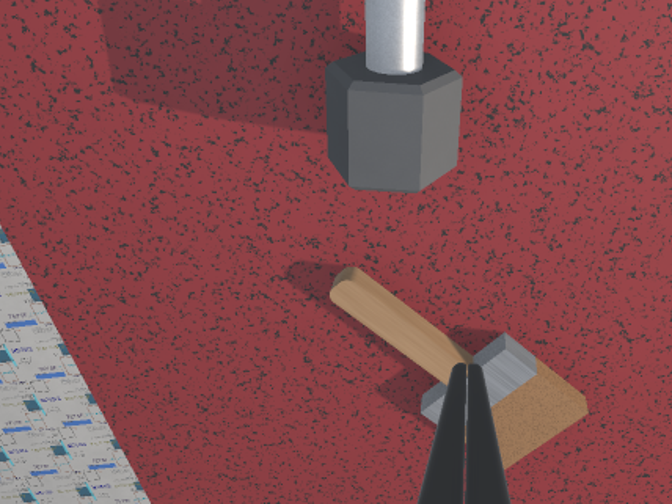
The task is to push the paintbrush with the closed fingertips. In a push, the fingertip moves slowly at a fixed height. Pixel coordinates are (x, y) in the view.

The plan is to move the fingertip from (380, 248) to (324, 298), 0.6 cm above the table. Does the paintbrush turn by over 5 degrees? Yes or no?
Yes
